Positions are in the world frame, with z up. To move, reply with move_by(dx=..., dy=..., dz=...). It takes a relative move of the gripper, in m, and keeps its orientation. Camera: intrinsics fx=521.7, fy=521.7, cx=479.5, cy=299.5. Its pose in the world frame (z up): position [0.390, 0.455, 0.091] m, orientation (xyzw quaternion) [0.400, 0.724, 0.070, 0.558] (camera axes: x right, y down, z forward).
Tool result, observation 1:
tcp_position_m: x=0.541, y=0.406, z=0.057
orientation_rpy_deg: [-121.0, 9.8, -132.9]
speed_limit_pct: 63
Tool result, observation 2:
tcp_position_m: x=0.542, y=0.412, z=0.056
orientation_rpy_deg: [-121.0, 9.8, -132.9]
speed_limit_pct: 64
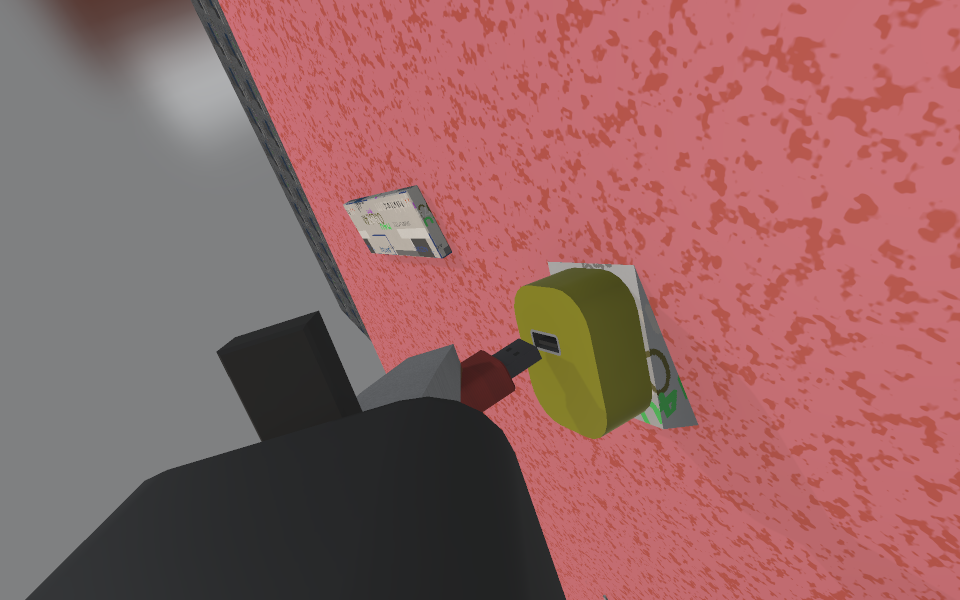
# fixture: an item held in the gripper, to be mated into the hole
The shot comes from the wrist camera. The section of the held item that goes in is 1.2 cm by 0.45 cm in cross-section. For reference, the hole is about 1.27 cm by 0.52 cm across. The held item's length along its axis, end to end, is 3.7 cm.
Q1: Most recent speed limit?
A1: 64%
